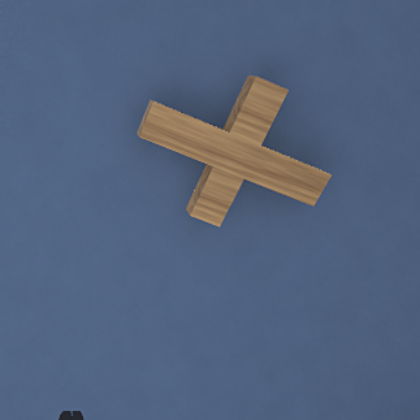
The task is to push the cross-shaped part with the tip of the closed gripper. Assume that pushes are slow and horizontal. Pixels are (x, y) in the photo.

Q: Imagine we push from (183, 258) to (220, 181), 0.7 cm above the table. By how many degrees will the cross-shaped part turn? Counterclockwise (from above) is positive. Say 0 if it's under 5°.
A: 0
